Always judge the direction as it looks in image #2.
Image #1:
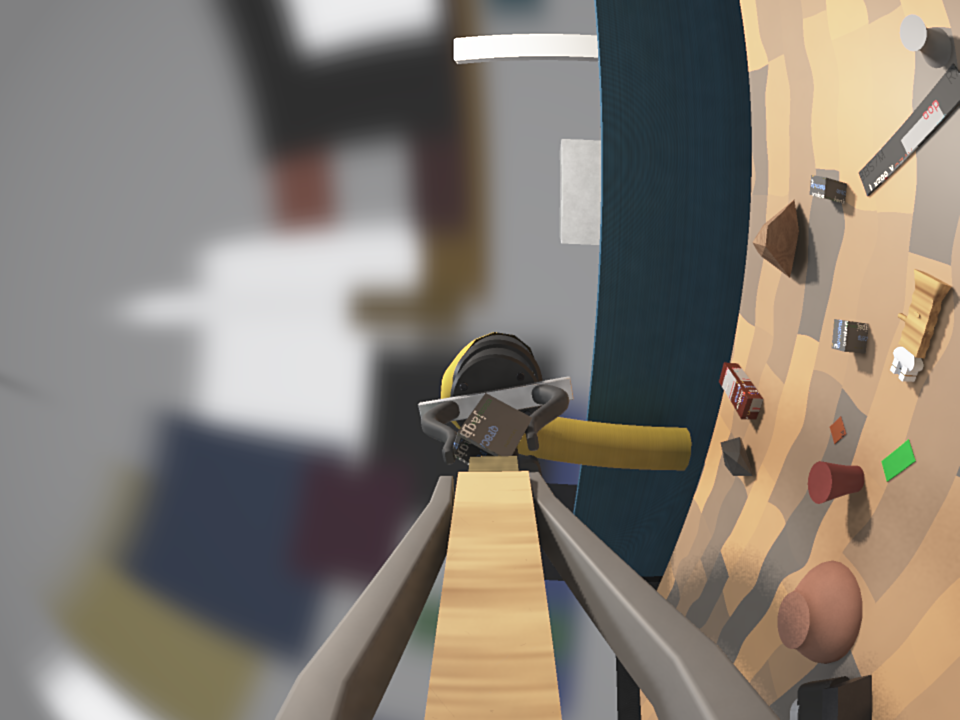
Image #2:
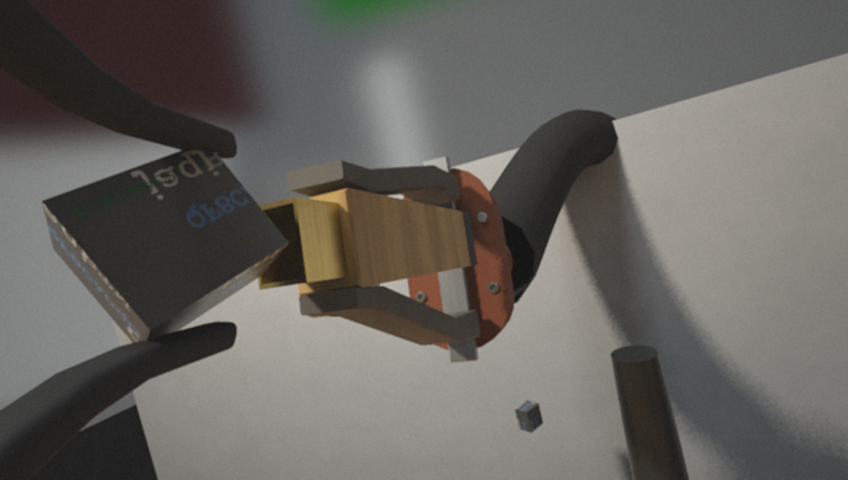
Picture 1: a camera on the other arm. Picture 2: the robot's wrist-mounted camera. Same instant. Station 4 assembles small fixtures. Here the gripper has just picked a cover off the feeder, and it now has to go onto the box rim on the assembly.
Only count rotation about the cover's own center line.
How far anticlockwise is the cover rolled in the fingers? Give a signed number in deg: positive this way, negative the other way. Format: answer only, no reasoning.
26
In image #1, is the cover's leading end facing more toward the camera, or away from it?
toward
